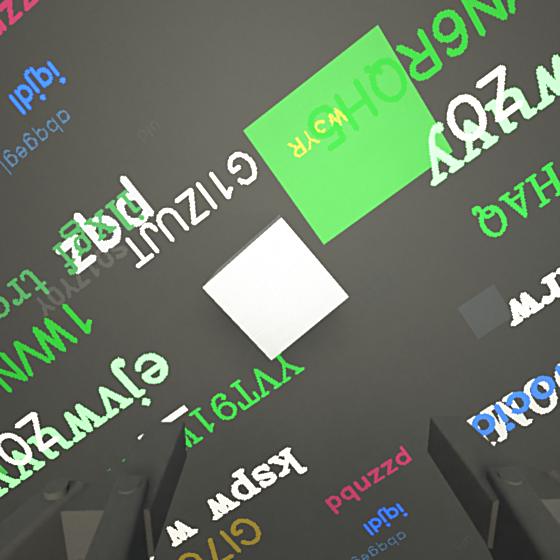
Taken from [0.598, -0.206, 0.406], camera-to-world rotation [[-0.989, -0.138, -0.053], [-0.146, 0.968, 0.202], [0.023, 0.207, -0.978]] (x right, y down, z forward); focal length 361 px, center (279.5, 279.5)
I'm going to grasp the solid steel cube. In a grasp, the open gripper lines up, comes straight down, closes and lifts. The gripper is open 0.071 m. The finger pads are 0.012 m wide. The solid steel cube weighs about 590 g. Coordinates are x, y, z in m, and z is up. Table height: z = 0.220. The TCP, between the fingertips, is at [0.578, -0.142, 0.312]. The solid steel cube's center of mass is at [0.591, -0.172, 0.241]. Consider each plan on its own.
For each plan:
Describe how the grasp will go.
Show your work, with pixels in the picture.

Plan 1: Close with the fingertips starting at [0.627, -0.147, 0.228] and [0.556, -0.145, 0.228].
Open fingertips: [198, 313] and [334, 335]
Their height above the table: 0.008 m
Way in: clear.
The fingers overlap it by 0.034 m from their tips.
They meet a corner or a slope.
That's too steep for friction to hold.
Answer: It slips out as the fingers close.

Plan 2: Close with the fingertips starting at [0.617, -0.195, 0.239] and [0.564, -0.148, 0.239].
Open fingertips: [226, 221] and [322, 334]
Their height above the table: 0.019 m
Way in: clear.
The fingers overlap it by 0.023 m from their tips.
Width at the pads: 0.041 m
Once gripped, the pads press on it head-on.
Weight: about 590 g
Center of mass: [275, 281], 0.001 m horizontally from the middle of where it's gripped
The pads can hold that.
Answer: It's held firmly, and lifts cleanly.

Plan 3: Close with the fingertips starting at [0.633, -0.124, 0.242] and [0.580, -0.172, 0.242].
Open fingertips: [176, 364] and [299, 284]
Their height above the table: 0.022 m
Way in: a finger hits the solid steel cube at [312, 306].
Answer: A finger hits the solid steel cube on the way in.

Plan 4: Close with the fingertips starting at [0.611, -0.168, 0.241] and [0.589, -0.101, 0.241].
Open fingertips: [231, 281] and [260, 416]
Their height above the table: 0.021 m
Way in: a finger hits the solid steel cube at [240, 288].
Answer: A finger hits the solid steel cube on the way in.

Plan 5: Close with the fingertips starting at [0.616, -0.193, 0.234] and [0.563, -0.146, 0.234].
Open fingertips: [229, 225] and [322, 335]
Their height above the table: 0.014 m
Way in: clear.
The fingers overlap it by 0.028 m from their tips.
Width at the pads: 0.042 m
Once gripped, the pads press on it head-on.
Weight: about 590 g
Center of mass: [275, 281], 0.001 m horizontally from the middle of where it's gripped
The pads can hold that.
Answer: It's held firmly, and lifts cleanly.

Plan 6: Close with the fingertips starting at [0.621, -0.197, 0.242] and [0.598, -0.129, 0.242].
Open fingertips: [216, 218] and [248, 364]
Their height above the table: 0.022 m
Way in: clear.
The fingers overlap it by 0.020 m from their tips.
They meet a corner or a slope.
That's too steep for friction to hold.
Answer: It slips out as the fingers close.

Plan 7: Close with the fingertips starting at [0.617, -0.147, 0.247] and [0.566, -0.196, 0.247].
Open fingertips: [212, 328] and [340, 238]
Their height above the table: 0.027 m
Way in: clear.
The fingers overlap it by 0.015 m from their tips.
Width at the pads: 0.042 m
Once gripped, the pads press on it about 5° from head-on.
Weight: about 590 g
Center of mass: [275, 281], 0.000 m horizontally from the middle of where it's gripped
The pads can hold that.
Answer: It's held firmly, and lifts cleanly.

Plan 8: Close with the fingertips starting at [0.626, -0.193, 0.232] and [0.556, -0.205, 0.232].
Open fingertips: [208, 222] and [357, 219]
Their height above the table: 0.012 m
Way in: clear.
The fingers overlap it by 0.031 m from their tips.
They meet a corner or a slope.
That's too steep for friction to hold.
Answer: It slips out as the fingers close.
